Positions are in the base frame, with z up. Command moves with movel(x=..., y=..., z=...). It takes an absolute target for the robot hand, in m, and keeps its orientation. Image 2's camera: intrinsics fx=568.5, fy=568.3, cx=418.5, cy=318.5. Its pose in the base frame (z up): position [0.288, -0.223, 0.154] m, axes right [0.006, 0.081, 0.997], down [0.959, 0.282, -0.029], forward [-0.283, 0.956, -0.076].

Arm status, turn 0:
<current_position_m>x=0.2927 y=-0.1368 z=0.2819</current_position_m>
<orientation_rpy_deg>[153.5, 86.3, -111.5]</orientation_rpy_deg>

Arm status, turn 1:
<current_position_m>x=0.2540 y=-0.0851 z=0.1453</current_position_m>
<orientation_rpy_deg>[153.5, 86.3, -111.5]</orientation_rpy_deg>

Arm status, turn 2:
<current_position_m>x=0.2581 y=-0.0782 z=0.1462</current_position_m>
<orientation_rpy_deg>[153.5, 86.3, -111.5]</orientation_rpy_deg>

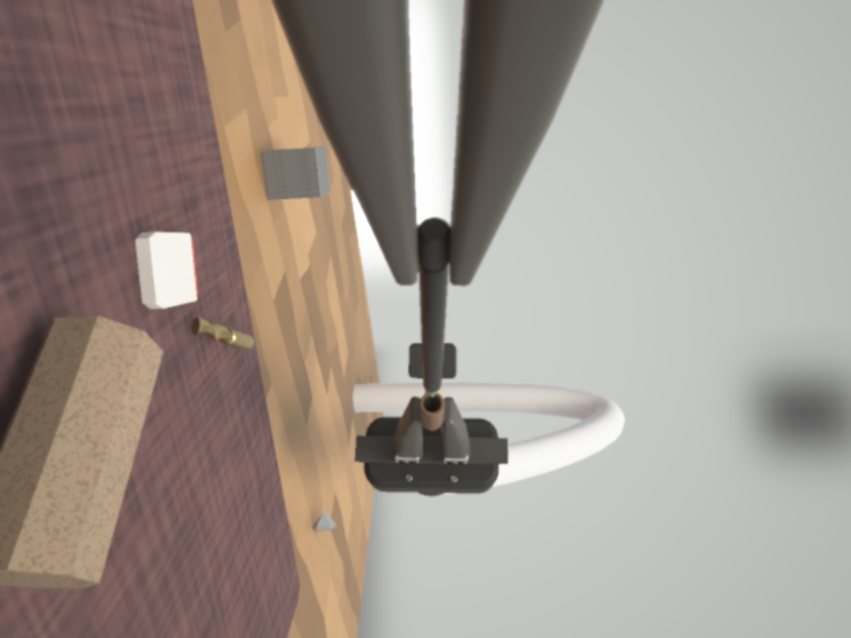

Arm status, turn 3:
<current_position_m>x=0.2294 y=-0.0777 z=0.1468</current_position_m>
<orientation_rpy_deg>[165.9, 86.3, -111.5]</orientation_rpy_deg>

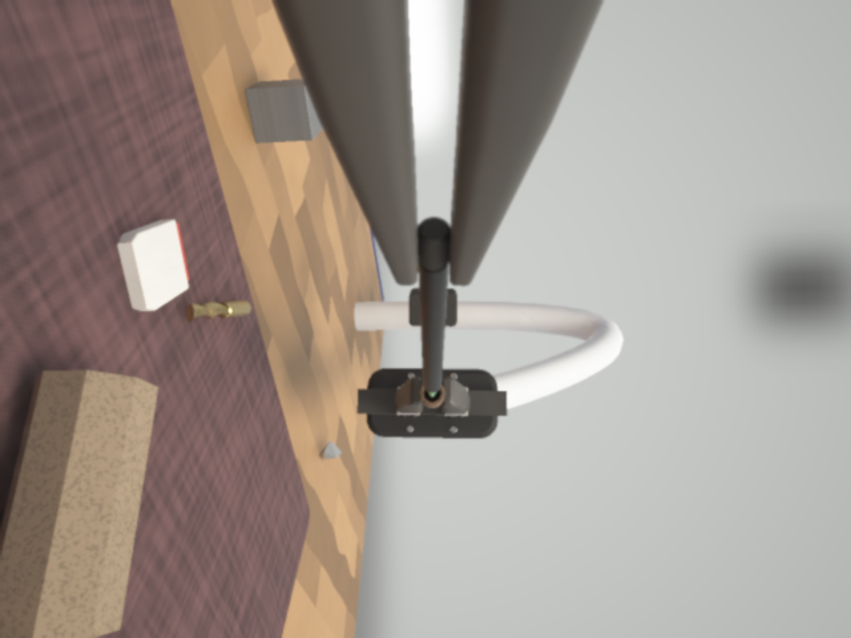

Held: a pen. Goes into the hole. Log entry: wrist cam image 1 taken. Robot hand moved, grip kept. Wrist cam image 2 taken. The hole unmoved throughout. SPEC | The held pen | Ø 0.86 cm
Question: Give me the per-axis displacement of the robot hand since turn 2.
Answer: x=-0.0287 y=0.0005 z=0.0006
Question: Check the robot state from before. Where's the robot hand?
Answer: x=0.2294 y=-0.0777 z=0.1468
